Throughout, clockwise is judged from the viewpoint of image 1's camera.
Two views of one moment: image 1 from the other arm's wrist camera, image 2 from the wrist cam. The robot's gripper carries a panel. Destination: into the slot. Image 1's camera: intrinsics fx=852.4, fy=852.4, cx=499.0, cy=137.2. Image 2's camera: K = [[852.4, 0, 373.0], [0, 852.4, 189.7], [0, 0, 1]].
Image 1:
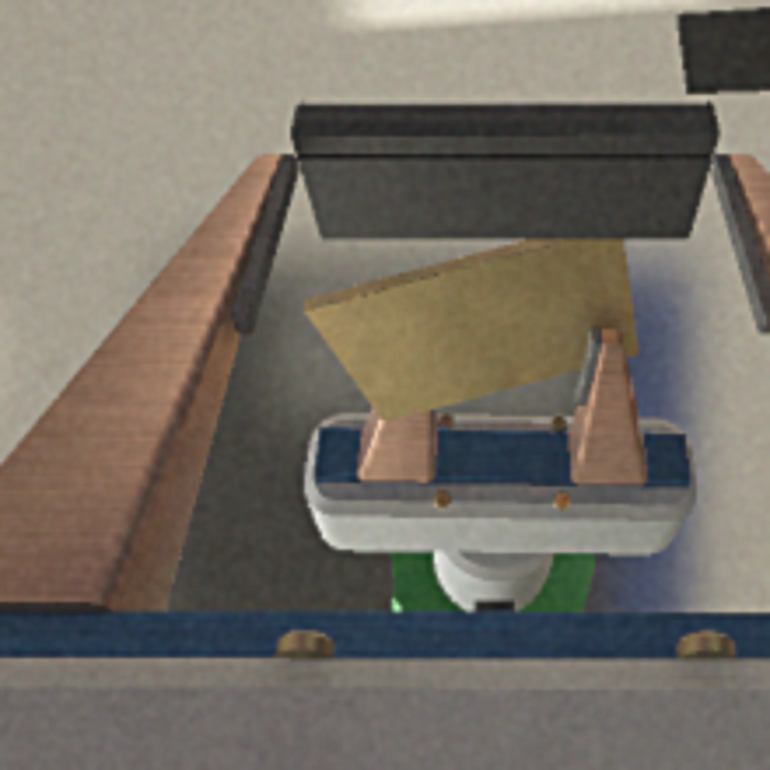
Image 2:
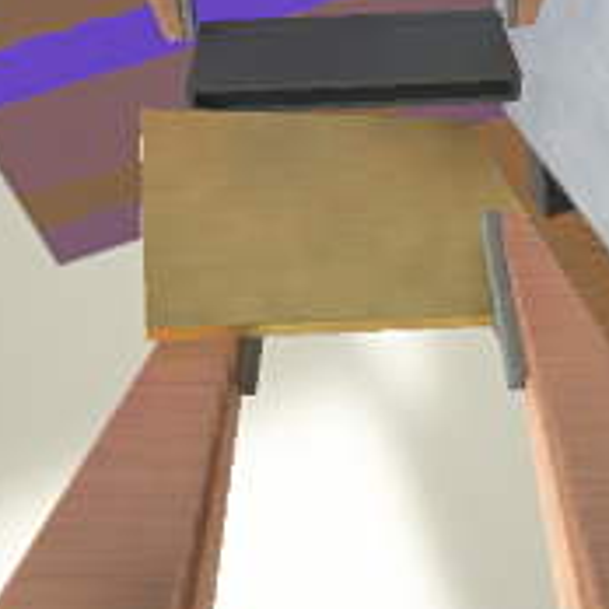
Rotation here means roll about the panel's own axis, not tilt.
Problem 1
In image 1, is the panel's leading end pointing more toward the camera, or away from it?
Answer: toward
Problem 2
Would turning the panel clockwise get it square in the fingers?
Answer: yes
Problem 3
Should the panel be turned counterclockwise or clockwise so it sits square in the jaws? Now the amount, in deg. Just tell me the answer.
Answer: clockwise, 11.2°
